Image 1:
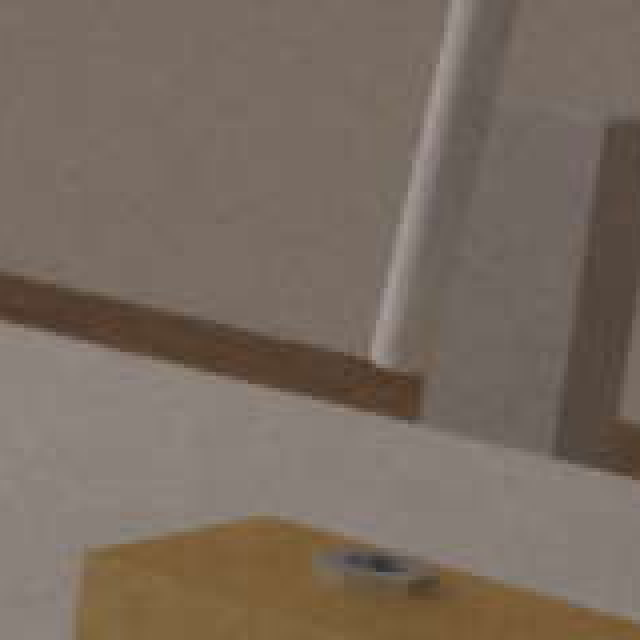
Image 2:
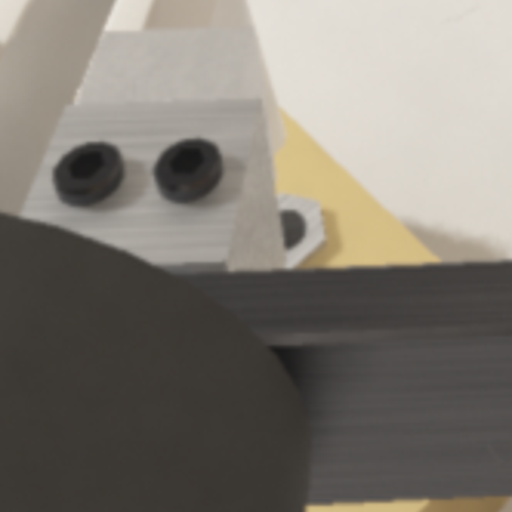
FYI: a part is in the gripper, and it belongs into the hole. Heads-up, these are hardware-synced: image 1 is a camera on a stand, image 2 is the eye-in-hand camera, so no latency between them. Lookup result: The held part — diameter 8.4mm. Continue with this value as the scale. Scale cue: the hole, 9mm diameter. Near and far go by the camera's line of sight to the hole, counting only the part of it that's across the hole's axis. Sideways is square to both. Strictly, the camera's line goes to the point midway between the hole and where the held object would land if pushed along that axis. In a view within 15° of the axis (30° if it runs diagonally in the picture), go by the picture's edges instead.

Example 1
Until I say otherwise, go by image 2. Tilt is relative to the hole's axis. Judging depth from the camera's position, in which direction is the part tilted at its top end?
Toward the camera's position
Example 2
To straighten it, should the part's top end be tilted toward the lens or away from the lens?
Away from the lens, 9 degrees.
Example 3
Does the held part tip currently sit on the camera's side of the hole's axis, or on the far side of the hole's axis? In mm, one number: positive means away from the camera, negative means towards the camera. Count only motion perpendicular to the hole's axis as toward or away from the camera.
2
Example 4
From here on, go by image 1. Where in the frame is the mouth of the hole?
(376, 563)
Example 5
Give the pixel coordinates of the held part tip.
(400, 363)
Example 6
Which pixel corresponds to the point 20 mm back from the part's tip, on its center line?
(433, 224)
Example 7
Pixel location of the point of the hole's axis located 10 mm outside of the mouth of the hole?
(387, 492)
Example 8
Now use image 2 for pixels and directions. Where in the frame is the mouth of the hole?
(284, 230)
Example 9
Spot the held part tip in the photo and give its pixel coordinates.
(263, 137)
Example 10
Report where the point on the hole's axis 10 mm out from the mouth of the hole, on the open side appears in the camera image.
(277, 202)
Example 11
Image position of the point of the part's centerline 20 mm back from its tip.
(246, 85)
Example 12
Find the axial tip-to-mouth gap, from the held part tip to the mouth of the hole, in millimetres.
28
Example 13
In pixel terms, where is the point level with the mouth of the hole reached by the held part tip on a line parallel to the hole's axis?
(285, 218)
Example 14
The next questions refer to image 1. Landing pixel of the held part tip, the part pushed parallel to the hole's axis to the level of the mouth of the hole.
(371, 558)
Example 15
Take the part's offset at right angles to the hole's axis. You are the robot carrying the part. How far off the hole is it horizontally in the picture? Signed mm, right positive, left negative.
-1 mm
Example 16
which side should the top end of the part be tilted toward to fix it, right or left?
left
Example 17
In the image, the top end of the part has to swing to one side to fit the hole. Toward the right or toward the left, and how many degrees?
Toward the left, 4°
